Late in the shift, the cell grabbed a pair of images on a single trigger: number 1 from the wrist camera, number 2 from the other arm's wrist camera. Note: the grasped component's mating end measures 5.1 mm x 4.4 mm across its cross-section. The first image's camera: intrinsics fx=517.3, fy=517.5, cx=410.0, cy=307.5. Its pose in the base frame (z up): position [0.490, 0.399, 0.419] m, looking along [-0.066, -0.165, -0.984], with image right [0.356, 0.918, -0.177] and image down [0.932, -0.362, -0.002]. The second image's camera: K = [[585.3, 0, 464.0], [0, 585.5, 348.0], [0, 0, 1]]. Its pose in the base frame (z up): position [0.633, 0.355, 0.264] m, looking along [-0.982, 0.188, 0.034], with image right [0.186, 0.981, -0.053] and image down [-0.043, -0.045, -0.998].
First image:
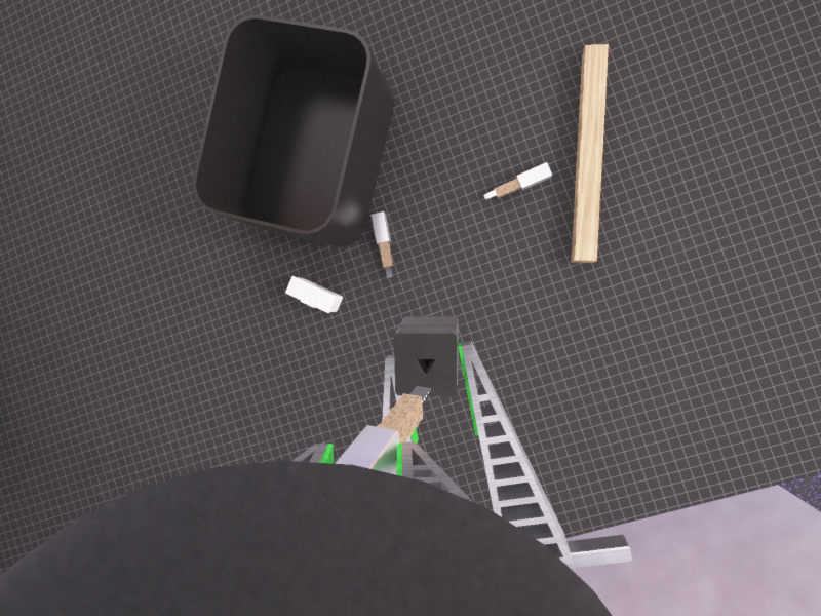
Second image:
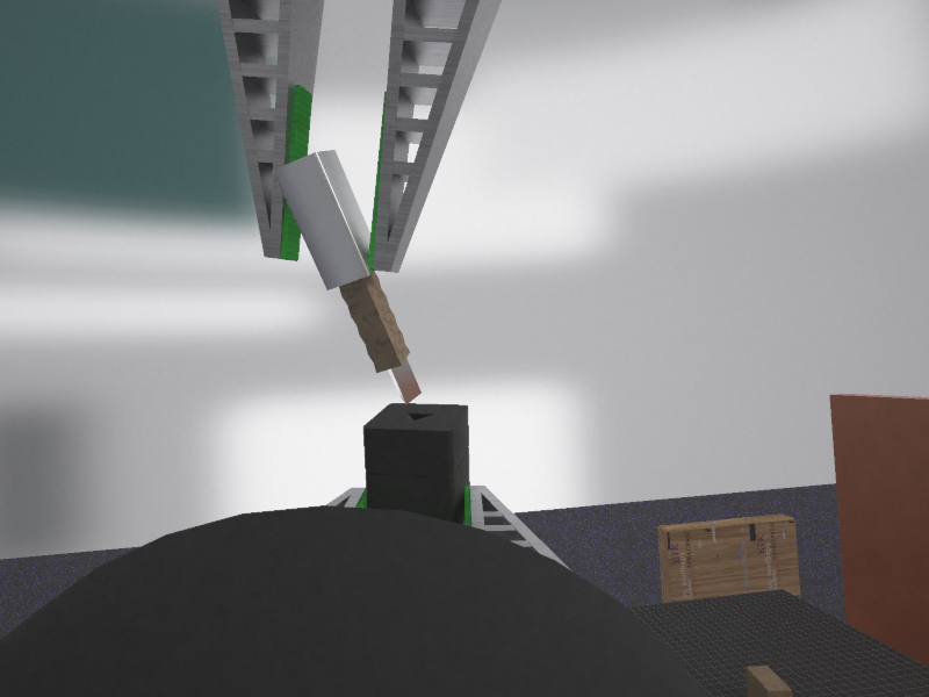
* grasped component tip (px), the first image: (424, 391)
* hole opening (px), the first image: (425, 365)
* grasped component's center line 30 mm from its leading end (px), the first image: (382, 447)
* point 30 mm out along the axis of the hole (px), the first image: (416, 398)
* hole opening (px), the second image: (418, 415)
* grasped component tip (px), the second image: (409, 399)
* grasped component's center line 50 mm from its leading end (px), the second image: (311, 175)
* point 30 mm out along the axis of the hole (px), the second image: (413, 285)
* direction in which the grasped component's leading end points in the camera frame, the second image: [0.35, 0.89, 0.29]
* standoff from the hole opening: 6 mm
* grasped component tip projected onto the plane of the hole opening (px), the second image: (410, 424)
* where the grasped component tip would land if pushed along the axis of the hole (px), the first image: (425, 384)

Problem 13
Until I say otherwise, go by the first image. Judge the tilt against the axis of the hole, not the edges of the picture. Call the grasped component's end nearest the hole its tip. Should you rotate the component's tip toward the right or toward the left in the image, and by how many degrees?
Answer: Toward the left, 14.3°

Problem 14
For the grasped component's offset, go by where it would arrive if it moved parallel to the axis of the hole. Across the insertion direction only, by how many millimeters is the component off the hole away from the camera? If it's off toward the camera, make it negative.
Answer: +7 mm

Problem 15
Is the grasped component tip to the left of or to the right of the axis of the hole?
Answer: right

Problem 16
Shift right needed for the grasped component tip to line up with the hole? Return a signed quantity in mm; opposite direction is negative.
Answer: -2

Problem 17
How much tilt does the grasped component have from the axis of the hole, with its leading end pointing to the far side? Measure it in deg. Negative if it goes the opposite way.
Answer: -15.7

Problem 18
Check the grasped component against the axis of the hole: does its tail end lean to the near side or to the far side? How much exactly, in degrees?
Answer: far side, 15.7 degrees
